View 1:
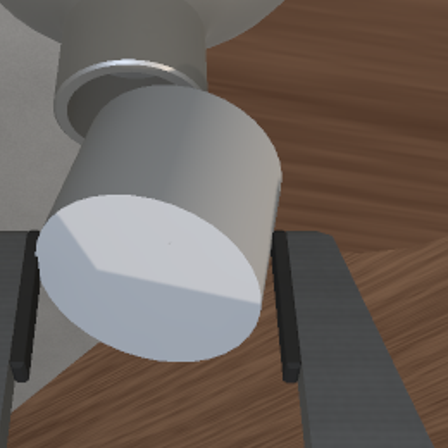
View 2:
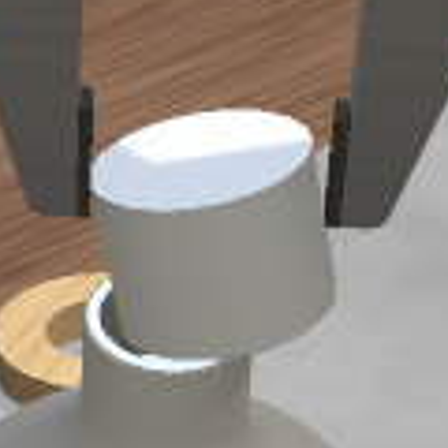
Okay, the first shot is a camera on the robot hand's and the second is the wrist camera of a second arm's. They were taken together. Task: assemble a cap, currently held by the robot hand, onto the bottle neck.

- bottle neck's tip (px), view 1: [130, 113]
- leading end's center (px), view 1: [182, 164]
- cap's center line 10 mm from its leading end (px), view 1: [163, 225]
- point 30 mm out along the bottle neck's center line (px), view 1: [120, 363]
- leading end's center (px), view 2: [229, 307]
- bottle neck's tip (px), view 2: [169, 316]
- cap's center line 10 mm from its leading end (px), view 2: [213, 226]
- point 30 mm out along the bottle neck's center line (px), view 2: [183, 96]
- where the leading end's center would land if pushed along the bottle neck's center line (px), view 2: [226, 340]
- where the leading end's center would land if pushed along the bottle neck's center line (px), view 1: [182, 132]
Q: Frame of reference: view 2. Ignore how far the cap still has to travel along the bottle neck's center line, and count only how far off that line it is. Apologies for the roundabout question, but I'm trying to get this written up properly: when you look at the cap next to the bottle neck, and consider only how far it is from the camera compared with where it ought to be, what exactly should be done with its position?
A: Move it farther from the camera
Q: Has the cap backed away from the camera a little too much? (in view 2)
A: No
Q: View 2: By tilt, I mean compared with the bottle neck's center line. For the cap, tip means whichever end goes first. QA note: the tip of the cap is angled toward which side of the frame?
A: Right
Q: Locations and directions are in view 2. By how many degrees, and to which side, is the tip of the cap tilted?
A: 13.7° to the right
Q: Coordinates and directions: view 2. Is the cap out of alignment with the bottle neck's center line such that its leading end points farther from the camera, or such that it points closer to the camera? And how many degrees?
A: 11.9° closer
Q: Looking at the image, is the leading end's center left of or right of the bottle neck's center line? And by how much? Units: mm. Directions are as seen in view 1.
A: 6.4 mm right
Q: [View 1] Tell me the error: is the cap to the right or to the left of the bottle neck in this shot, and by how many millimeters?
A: To the right, 6.4 millimeters
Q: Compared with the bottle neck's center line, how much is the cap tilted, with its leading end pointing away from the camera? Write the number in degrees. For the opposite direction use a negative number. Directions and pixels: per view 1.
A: 12.3
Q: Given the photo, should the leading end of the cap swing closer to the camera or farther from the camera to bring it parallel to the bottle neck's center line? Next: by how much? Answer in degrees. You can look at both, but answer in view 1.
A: 12.3° closer
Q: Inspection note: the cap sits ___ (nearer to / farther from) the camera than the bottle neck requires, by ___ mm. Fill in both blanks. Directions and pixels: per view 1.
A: Farther from, 3.5 mm
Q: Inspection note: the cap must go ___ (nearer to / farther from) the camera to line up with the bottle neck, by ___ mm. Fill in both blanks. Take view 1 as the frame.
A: Nearer to, 3.5 mm
